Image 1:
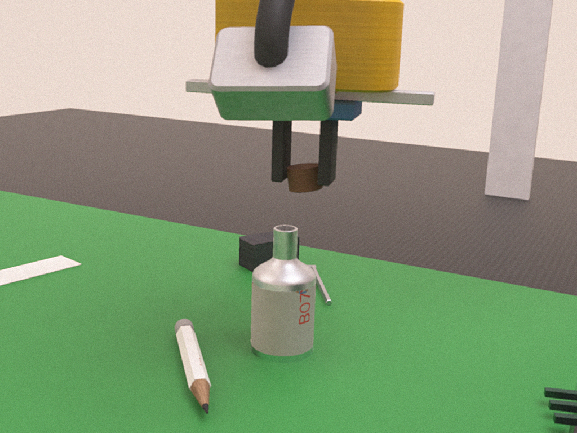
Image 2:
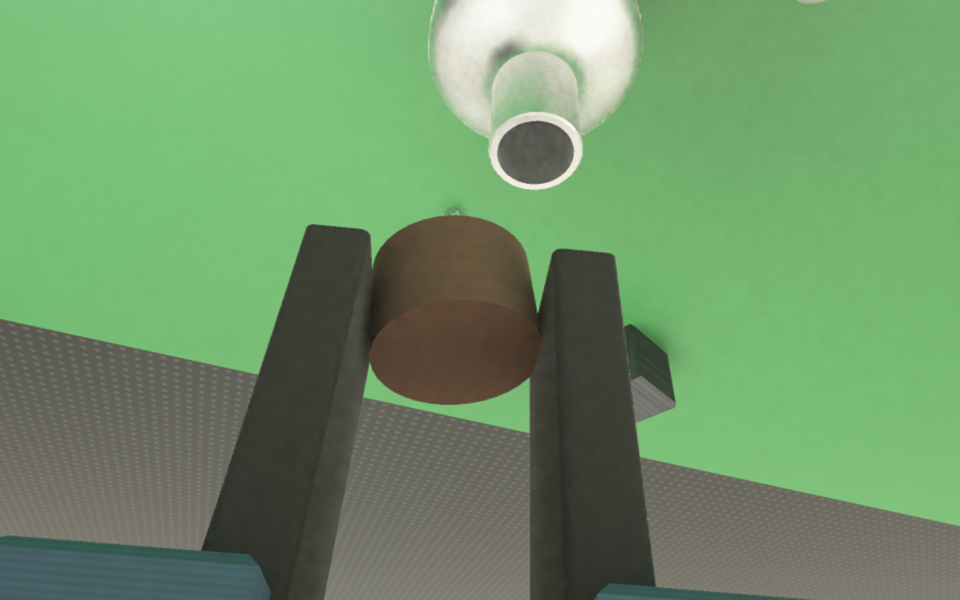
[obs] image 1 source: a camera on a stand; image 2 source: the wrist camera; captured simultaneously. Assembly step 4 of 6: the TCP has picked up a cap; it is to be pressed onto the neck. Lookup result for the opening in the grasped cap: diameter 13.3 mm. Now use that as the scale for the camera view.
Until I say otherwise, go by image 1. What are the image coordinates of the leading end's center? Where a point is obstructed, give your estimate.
(305, 189)
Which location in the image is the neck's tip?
(285, 228)
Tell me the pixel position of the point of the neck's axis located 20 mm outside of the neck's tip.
(286, 191)
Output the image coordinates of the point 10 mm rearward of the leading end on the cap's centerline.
(304, 170)
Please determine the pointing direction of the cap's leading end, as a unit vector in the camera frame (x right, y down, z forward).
[0.10, 0.97, 0.23]
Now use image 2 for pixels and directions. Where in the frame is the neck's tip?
(535, 153)
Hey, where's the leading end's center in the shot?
(450, 272)
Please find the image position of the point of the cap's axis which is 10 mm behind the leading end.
(456, 340)
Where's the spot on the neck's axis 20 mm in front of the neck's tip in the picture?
(536, 258)
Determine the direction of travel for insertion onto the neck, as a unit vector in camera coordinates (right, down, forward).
[0.05, -0.75, 0.66]
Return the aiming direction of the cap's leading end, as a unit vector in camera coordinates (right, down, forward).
[-0.08, -0.75, 0.66]
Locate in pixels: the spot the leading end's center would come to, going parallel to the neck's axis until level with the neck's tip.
(462, 157)
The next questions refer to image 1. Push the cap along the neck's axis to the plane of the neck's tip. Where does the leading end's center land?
(304, 229)
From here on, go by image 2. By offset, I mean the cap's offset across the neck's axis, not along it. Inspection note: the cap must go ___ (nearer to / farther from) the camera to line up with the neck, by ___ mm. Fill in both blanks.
Nearer to, 1.2 mm
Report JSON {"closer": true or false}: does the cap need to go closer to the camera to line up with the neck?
{"closer": true}
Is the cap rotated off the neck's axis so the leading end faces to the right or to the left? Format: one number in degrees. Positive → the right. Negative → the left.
-7
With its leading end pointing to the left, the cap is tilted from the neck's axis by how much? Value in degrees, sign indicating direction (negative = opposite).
7
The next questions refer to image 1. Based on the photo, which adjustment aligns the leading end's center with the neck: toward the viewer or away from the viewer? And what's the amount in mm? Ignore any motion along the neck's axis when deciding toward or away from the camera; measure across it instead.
0.4 mm away
